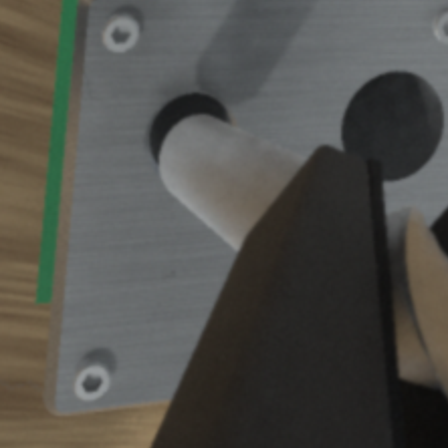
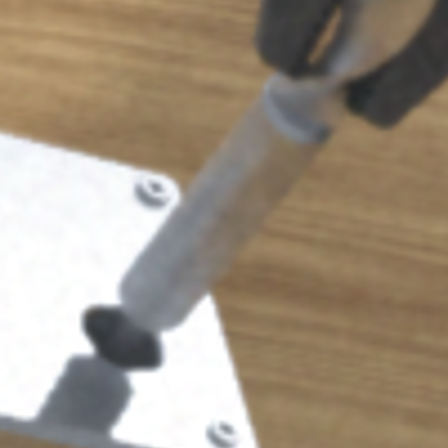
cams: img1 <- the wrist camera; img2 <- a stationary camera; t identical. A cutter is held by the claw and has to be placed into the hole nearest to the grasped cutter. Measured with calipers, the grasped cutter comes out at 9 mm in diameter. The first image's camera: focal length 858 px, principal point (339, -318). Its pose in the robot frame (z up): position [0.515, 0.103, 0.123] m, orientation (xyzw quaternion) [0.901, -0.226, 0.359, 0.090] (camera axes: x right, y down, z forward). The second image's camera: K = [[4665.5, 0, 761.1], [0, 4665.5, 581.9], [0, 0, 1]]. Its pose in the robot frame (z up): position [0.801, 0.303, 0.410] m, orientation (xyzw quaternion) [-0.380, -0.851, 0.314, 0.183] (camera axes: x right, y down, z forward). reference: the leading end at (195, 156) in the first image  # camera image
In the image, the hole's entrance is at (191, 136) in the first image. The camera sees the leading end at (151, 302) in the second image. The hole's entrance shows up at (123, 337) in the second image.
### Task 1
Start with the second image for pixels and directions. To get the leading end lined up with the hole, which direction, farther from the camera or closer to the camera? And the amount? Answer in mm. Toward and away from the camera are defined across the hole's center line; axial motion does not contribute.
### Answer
Farther, 0.5 mm
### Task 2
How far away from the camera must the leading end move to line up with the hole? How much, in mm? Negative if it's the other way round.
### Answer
0.5
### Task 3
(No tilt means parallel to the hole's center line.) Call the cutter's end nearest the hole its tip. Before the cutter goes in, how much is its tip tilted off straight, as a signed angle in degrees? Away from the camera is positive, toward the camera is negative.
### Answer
+18°
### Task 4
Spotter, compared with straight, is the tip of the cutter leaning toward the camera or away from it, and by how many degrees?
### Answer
Away from the camera, 18°
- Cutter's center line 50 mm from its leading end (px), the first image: (371, 267)
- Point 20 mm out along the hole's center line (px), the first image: (209, 227)
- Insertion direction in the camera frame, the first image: [-0.26, 0.04, 0.96]
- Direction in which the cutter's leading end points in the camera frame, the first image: [-0.38, 0.33, 0.86]
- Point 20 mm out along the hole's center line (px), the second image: (203, 213)
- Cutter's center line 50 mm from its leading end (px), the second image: (330, 70)
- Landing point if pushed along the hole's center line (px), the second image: (125, 342)
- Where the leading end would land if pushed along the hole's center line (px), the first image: (190, 131)
